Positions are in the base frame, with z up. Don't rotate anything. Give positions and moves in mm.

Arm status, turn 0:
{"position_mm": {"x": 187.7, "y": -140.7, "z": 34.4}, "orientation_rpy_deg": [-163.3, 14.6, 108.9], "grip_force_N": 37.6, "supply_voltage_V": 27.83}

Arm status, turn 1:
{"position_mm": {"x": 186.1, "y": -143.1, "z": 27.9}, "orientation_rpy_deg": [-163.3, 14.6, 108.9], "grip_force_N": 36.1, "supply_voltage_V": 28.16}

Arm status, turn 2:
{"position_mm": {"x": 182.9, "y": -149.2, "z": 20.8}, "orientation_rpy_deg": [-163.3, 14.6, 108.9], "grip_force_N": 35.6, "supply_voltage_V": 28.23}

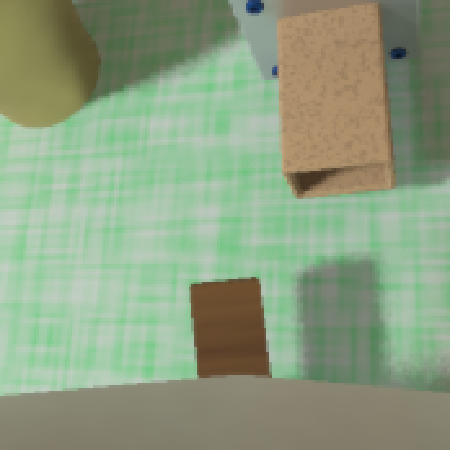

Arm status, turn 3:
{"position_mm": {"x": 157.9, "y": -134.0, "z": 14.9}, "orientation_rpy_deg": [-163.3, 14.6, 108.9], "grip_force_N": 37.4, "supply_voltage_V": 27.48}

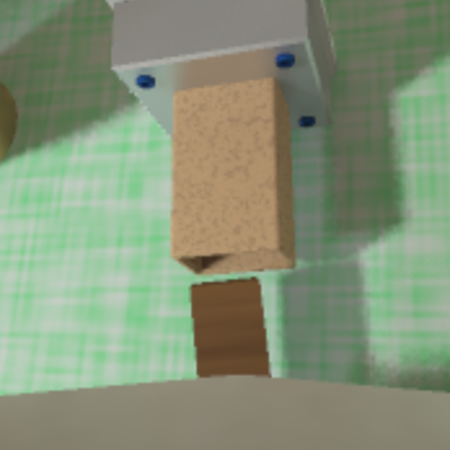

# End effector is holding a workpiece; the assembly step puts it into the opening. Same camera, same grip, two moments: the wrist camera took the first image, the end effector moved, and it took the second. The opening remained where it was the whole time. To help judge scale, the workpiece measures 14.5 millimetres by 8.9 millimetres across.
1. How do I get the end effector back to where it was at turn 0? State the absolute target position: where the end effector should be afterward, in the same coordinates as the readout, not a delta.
{"x": 187.7, "y": -140.7, "z": 34.4}
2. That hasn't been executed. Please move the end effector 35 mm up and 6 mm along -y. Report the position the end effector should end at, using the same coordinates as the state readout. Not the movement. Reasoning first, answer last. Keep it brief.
Now at {"x": 157.9, "y": -134.0, "z": 14.9}
Move by {"x": 0.0, "y": -6.0, "z": 35.0}
x: 157.9 + 0.0 = 157.9
y: -134.0 - 6.0 = -140.0
z: 14.9 + 35.0 = 49.9
=> {"x": 157.9, "y": -140.0, "z": 49.9}
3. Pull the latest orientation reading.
[-163.3, 14.6, 108.9]
